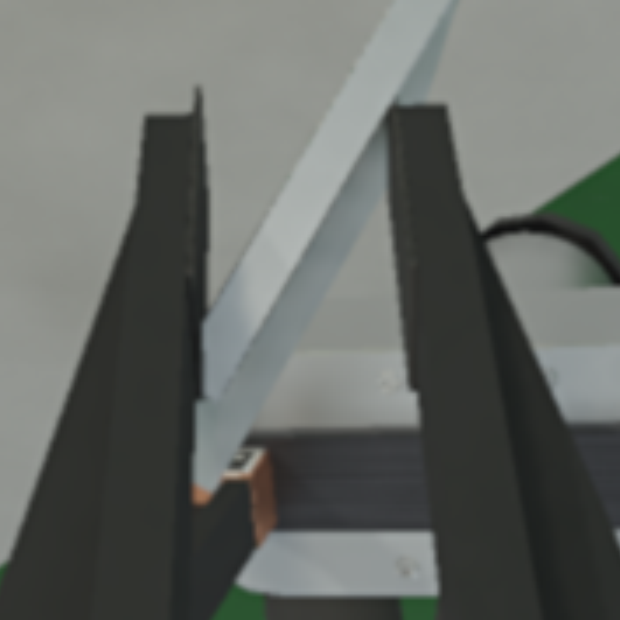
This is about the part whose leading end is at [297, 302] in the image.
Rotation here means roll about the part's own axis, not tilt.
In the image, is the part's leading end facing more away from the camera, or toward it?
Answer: away
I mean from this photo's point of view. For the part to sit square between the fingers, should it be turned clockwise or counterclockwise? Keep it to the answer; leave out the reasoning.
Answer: counterclockwise
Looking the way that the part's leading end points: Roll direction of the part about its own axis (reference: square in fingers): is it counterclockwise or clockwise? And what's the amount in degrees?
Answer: clockwise, 30.9 degrees
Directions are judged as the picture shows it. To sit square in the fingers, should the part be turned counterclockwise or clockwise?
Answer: counterclockwise
